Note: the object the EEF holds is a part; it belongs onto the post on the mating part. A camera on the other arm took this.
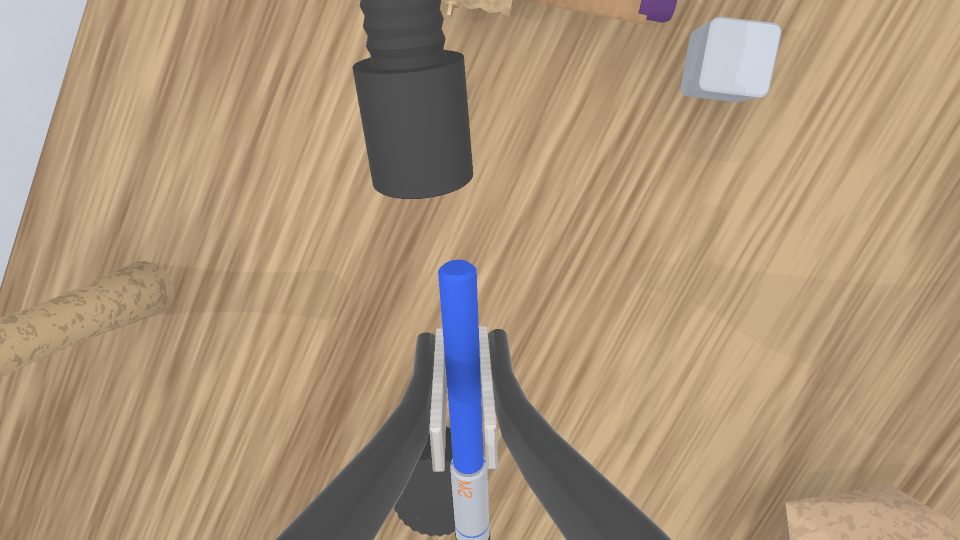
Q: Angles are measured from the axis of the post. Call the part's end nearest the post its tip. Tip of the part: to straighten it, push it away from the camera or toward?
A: Away
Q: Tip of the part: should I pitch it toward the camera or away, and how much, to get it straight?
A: Away, 1.8°
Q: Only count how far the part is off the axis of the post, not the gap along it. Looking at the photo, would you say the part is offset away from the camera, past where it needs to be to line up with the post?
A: Yes
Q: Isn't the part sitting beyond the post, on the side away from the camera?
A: Yes
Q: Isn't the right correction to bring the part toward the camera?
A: Yes
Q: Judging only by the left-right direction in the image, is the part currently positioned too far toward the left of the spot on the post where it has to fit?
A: Yes
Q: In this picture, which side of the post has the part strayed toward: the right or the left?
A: It has strayed toward the left.
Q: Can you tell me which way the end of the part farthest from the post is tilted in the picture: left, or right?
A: Left
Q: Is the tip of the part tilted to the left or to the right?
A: The tip is tilted to the right.
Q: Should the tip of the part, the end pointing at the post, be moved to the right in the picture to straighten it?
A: No
